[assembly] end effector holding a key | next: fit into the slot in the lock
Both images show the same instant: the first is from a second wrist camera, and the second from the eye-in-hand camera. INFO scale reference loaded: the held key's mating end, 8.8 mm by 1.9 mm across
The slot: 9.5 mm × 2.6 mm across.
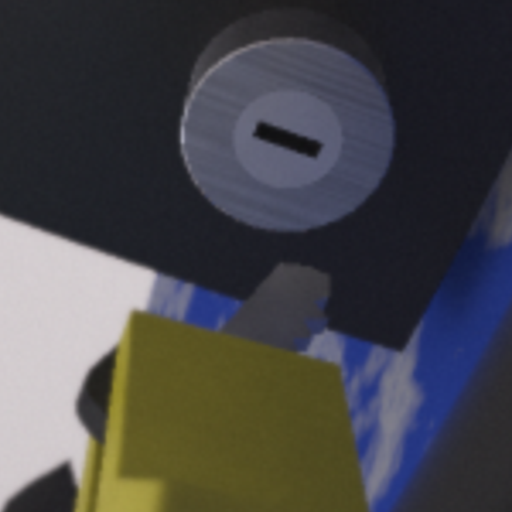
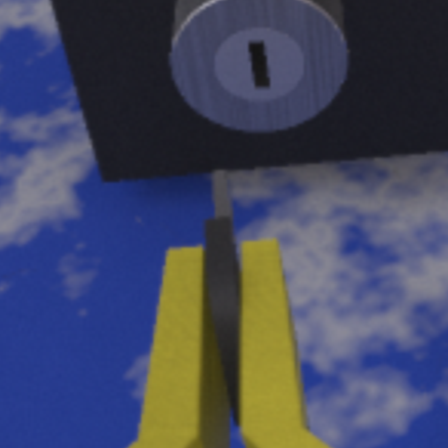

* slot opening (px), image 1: (287, 139)
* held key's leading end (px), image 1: (316, 277)
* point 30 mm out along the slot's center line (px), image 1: (287, 253)
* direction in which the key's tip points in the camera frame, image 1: [0.36, -0.07, 0.93]
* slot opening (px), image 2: (259, 65)
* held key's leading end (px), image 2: (223, 189)
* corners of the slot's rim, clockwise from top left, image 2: (247, 42), (264, 40), (270, 87), (254, 88)
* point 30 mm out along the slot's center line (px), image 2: (261, 191)
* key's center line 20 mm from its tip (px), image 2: (227, 248)
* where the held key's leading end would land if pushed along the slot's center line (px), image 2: (225, 99)
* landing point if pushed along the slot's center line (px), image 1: (313, 194)
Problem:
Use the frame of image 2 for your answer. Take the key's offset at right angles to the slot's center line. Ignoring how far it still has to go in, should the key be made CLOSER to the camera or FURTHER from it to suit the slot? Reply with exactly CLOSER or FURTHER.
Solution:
CLOSER
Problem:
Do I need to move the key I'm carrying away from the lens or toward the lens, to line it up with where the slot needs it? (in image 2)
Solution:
I need to move it toward the lens.
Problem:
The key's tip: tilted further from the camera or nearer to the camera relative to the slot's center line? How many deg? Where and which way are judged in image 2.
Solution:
20° further
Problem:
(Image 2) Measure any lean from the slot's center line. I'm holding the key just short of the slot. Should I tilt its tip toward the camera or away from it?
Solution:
Toward the camera.
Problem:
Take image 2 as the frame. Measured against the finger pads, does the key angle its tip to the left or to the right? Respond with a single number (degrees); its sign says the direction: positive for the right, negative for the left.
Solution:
-6
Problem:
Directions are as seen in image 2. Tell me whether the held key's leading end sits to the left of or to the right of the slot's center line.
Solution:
left
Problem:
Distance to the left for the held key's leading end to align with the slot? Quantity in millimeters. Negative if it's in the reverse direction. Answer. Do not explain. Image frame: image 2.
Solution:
-6
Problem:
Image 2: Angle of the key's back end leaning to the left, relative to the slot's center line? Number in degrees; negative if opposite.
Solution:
-3
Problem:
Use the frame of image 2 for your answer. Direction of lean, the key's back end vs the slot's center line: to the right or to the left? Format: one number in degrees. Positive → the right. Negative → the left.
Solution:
3
